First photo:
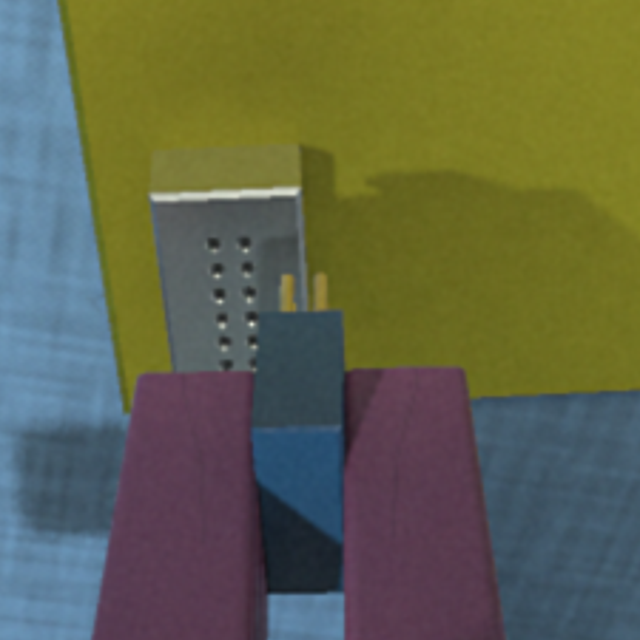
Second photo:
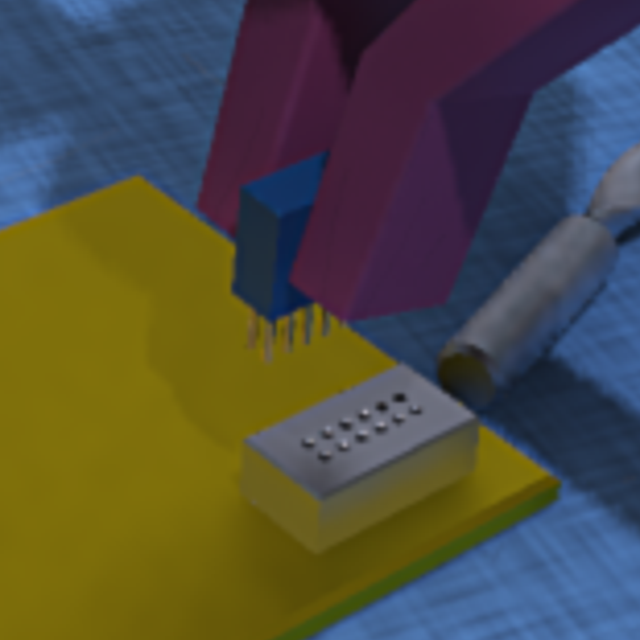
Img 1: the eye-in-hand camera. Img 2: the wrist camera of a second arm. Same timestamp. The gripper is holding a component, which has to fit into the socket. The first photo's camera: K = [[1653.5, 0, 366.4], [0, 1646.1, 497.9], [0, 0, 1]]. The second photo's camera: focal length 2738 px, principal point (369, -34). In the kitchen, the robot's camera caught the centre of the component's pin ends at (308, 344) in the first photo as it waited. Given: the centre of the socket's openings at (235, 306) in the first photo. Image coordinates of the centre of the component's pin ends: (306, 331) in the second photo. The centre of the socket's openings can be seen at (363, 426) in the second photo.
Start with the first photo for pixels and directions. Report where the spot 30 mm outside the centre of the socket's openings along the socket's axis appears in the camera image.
(230, 552)
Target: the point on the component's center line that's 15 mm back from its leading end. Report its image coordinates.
(303, 470)
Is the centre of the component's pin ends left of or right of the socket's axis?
Right
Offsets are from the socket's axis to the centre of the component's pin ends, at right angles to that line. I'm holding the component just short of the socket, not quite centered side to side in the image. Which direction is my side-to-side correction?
Leftward.
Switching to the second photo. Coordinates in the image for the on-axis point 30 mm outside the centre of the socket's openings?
(382, 186)
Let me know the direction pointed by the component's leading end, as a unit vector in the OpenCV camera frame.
[-0.09, 0.86, 0.50]
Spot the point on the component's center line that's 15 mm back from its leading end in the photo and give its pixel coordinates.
(318, 213)
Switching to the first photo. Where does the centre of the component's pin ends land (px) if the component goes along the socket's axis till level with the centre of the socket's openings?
(305, 271)
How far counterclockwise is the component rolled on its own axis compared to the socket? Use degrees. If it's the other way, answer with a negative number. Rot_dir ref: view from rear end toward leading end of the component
0.0
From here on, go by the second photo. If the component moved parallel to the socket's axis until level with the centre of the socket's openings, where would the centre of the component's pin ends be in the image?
(301, 408)
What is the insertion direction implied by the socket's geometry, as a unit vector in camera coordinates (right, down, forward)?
[-0.07, 0.88, 0.48]
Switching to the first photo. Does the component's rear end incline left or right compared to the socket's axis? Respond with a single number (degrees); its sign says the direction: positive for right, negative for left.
-2.4
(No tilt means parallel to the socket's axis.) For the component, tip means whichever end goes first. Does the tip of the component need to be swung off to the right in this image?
No.
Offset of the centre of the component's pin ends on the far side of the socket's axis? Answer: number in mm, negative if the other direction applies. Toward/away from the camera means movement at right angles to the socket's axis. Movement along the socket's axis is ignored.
-3.6
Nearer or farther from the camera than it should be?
nearer
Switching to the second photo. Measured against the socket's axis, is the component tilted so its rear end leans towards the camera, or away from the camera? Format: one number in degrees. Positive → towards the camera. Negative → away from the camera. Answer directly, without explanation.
1.8
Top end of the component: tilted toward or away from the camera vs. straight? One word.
toward
